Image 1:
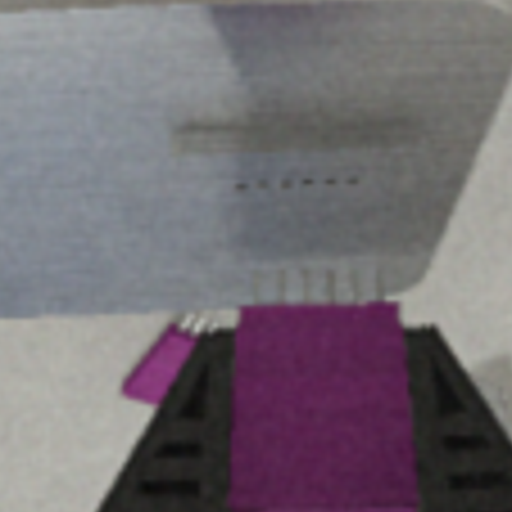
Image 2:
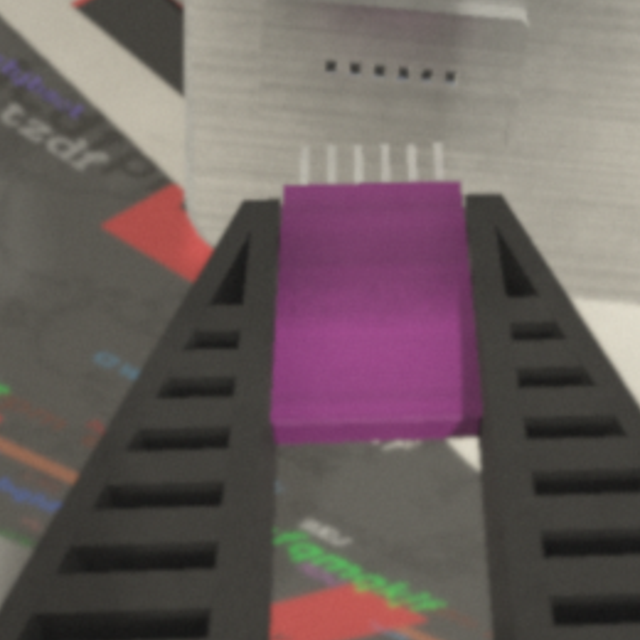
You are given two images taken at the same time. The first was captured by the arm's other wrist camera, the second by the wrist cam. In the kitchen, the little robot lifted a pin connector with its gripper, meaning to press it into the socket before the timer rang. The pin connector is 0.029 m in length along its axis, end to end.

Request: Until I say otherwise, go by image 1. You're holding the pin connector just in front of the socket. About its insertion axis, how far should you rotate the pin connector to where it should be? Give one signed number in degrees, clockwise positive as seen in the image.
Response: +4°

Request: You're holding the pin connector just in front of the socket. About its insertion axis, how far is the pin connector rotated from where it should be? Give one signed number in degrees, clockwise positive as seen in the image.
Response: -4°

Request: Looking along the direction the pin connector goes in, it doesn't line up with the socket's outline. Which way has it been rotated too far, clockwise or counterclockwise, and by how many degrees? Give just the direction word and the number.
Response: counterclockwise 4

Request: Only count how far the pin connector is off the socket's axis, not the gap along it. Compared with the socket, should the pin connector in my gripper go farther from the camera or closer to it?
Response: It should go farther from the camera.

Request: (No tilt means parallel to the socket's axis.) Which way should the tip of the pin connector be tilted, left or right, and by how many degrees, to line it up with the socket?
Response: Left, 4 degrees

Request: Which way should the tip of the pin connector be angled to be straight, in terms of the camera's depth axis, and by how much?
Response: Toward the camera, 18°

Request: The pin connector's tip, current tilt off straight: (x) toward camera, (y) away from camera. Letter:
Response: y

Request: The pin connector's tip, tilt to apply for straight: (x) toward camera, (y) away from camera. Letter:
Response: x

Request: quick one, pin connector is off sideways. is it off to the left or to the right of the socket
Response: to the right

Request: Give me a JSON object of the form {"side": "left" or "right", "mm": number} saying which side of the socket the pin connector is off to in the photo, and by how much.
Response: {"side": "right", "mm": 1.3}

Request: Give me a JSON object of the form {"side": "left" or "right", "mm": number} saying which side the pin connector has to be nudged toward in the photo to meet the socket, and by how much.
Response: {"side": "left", "mm": 1.3}
